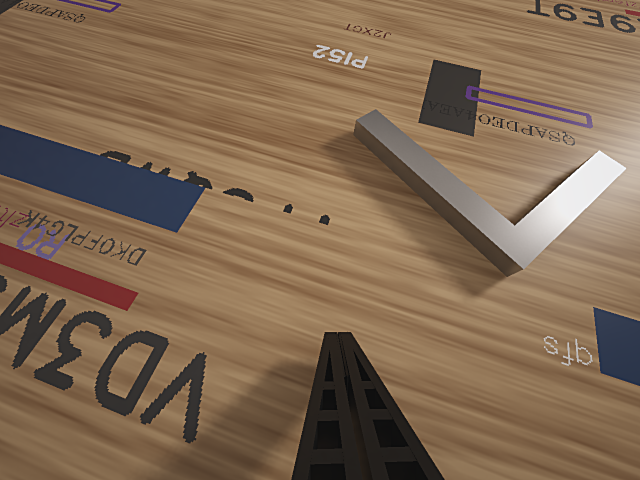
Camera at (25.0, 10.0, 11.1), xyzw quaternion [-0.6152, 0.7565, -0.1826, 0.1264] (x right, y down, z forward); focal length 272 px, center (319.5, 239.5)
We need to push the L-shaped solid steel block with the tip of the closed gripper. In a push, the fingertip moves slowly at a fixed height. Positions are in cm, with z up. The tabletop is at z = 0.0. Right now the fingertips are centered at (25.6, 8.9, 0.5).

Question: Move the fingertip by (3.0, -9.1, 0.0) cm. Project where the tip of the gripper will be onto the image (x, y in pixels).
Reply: (518, 231)

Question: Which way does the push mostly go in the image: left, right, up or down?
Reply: right

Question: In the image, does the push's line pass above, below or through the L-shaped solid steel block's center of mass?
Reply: Below it

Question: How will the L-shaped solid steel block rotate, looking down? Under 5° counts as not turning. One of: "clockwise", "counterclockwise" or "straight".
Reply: counterclockwise
